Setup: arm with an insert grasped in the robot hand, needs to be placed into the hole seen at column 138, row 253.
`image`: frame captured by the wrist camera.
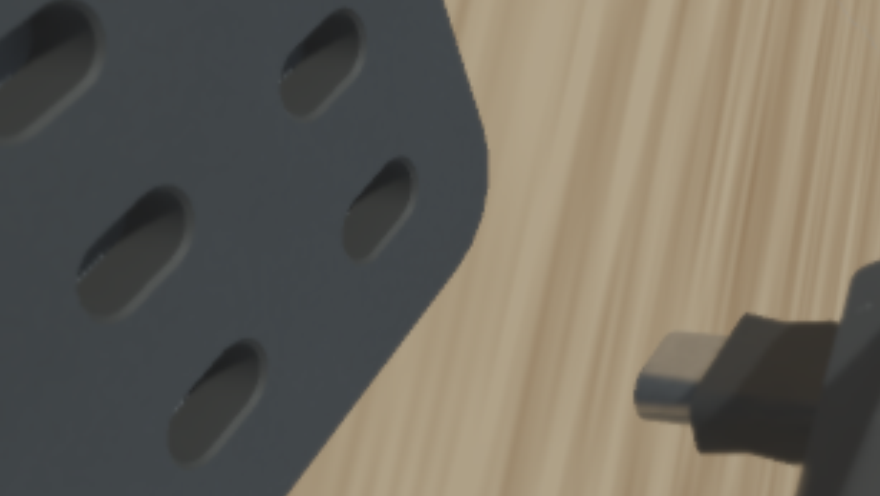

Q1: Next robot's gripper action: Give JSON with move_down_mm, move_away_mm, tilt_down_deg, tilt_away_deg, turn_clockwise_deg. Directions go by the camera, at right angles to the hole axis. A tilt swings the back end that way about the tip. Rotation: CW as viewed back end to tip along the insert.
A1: {"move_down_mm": -1.1, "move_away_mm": -21.5, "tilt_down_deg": 5, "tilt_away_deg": 3, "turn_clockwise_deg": -9}

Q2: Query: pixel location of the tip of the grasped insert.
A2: (657, 374)

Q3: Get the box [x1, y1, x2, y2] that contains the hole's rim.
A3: [81, 191, 190, 317]

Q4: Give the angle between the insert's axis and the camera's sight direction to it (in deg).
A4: 64 deg

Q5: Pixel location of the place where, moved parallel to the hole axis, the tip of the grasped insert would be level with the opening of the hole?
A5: (355, 314)
